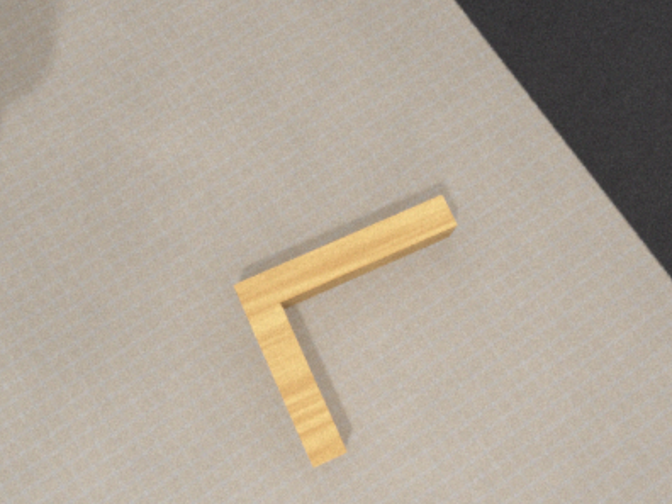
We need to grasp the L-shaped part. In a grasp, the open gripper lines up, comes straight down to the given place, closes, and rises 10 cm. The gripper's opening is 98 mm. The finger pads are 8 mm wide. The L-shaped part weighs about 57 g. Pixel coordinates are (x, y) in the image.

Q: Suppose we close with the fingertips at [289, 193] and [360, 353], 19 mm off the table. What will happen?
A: It's held firmly, and lifts cleanly.
